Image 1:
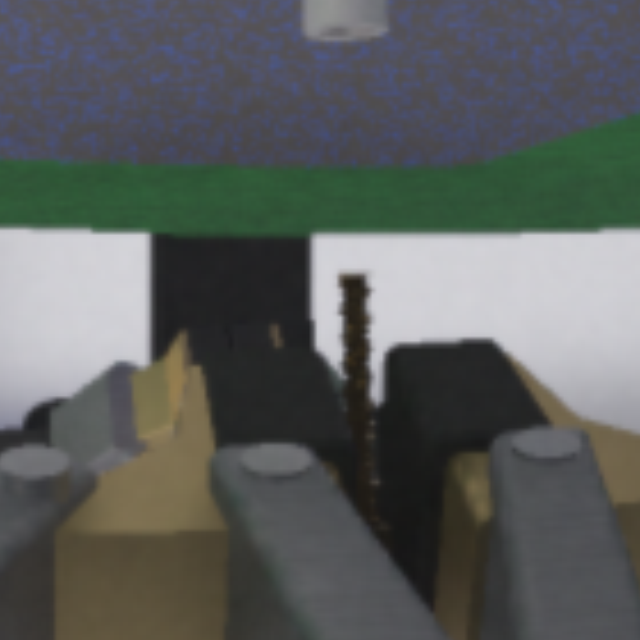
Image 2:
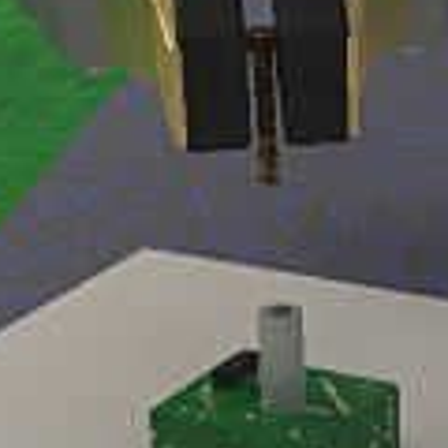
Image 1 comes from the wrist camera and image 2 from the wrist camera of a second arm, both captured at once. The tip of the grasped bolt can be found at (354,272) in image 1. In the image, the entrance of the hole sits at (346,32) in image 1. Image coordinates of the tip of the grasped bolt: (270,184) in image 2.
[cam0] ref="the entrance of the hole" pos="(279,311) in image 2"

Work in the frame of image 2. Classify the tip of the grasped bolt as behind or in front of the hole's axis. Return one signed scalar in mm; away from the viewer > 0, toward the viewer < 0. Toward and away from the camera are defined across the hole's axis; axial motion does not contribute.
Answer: 1
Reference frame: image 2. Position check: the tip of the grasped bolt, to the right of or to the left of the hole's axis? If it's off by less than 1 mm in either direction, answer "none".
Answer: none
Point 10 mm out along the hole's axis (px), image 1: (351,155)
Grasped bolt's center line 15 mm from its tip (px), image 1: (358,463)
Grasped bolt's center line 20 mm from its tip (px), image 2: (262,47)
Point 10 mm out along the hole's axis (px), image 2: (275,247)
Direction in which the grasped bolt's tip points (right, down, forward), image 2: [0.04, 0.91, 0.42]
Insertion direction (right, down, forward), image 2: [0.04, 0.91, 0.42]
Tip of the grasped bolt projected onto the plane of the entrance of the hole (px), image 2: (277,310)
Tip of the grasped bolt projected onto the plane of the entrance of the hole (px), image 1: (345,30)
